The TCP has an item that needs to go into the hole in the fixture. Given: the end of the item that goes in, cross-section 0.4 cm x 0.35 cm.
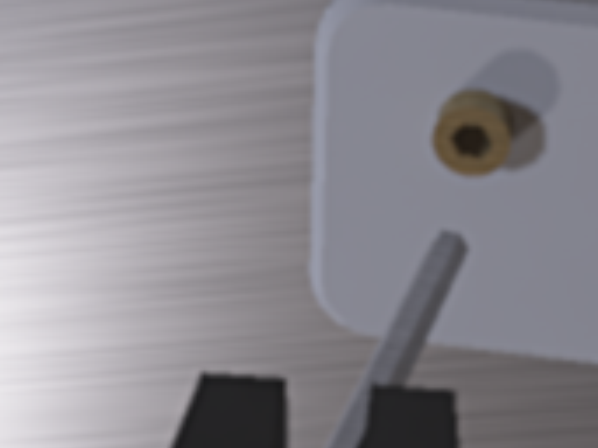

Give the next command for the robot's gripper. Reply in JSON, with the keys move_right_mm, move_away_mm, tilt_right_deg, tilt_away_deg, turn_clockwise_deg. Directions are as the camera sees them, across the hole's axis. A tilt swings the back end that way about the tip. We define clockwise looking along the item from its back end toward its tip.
{"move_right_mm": -0.4, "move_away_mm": 0.4, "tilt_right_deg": 7, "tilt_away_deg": 0, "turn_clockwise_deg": 0}
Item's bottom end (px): [450, 245]
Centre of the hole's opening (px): [471, 142]
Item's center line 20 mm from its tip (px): [396, 354]
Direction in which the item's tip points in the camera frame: [0.19, -0.42, 0.89]
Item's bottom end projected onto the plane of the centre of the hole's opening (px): [475, 140]
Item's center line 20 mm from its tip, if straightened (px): [423, 361]
